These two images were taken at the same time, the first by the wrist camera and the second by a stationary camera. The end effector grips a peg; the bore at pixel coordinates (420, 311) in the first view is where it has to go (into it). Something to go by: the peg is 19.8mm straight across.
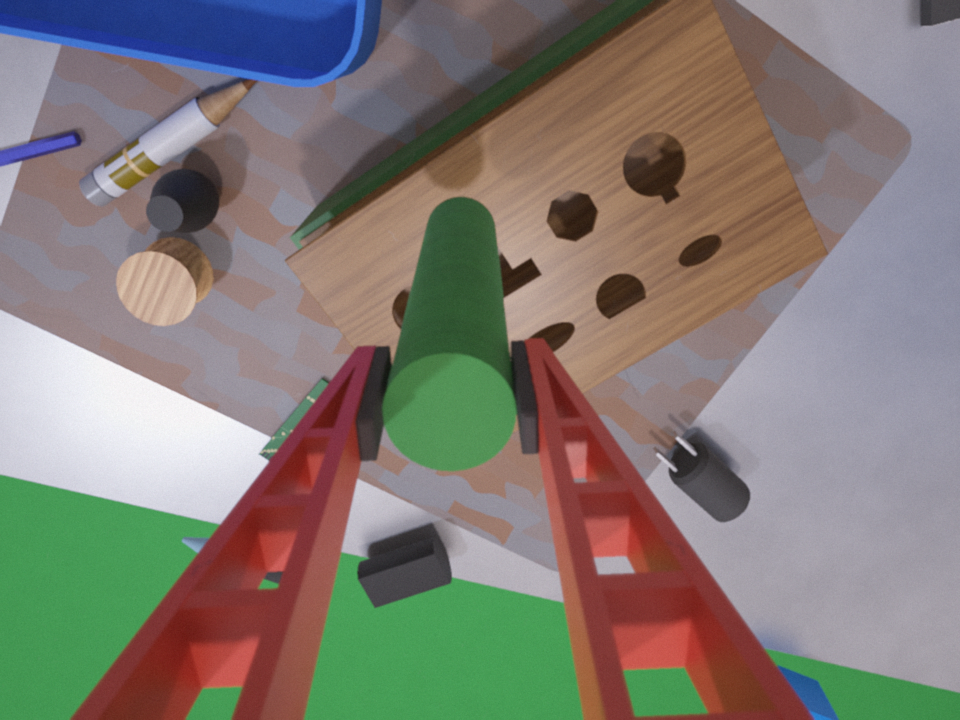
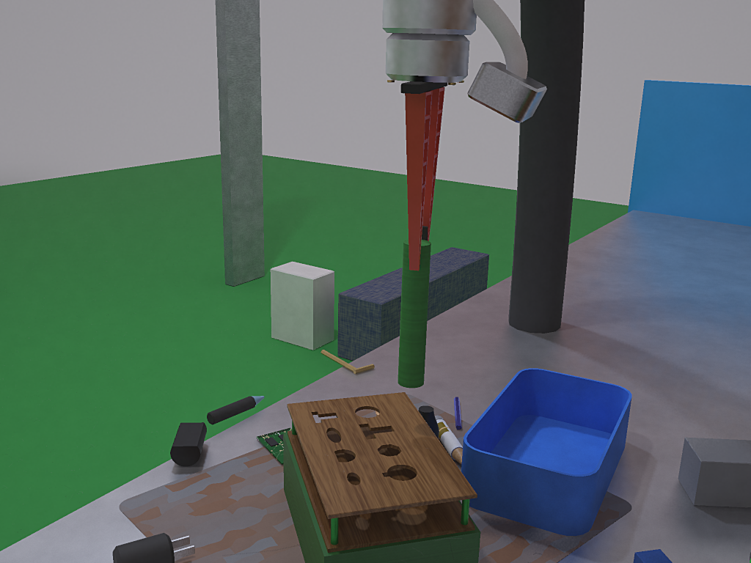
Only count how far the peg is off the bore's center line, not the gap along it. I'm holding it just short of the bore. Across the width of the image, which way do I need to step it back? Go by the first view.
To the left.
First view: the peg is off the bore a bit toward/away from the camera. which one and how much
toward, 39.9 mm
